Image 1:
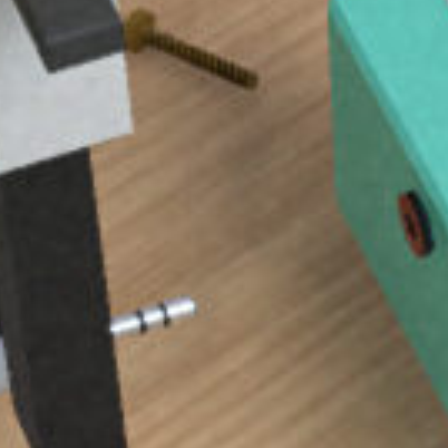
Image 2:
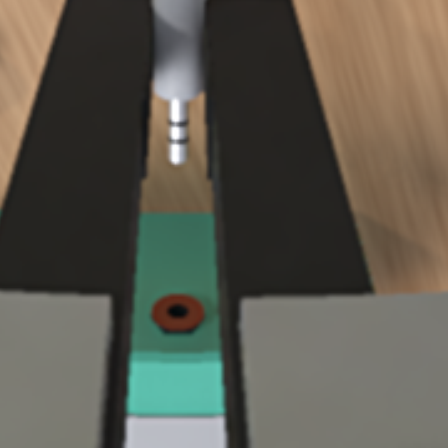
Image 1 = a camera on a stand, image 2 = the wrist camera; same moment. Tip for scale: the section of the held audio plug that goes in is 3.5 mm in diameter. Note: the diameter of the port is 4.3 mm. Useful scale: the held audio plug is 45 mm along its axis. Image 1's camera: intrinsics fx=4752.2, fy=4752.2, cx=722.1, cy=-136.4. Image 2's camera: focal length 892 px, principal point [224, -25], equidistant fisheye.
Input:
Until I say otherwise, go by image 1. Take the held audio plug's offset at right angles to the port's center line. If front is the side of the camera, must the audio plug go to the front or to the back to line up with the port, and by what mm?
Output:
To the front, 2 mm.

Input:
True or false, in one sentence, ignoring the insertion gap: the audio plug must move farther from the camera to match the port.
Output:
False, it must not move farther from the camera.

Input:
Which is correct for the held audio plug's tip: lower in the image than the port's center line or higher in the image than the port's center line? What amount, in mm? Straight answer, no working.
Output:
Lower, 2 mm
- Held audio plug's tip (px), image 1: [193, 305]
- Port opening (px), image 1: [410, 225]
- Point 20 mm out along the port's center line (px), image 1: [281, 265]
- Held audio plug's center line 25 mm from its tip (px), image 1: [27, 356]
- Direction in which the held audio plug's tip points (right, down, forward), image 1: [0.91, -0.26, 0.33]
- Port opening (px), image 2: [177, 311]
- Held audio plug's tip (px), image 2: [178, 159]
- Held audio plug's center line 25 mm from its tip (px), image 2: [178, 27]
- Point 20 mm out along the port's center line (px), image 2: [178, 230]
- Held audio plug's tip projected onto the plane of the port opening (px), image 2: [177, 301]
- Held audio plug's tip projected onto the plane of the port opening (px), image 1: [411, 239]

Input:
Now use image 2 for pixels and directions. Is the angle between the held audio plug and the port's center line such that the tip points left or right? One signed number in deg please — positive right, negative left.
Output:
1
